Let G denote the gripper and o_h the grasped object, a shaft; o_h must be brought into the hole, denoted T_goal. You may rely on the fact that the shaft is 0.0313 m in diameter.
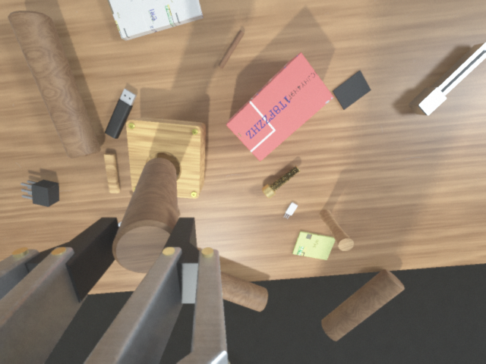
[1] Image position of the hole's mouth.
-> [163, 168]

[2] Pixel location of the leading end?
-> [159, 172]

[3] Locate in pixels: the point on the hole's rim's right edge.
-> [179, 168]

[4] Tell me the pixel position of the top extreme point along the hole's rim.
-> [161, 152]

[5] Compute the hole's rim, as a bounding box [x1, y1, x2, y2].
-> [147, 152, 179, 183]

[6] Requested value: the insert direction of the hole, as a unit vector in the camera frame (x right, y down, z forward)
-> [0.00, -0.35, 0.93]

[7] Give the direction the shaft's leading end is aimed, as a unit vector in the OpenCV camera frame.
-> [-0.28, -0.34, 0.90]

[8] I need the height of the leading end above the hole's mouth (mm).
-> 8.7 mm

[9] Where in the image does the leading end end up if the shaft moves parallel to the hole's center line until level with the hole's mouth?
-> [162, 169]

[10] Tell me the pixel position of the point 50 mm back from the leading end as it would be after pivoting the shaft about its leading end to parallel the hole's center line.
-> [138, 192]

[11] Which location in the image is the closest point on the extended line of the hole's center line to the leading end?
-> [160, 171]

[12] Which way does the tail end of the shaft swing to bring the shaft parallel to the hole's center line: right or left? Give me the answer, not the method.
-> Left
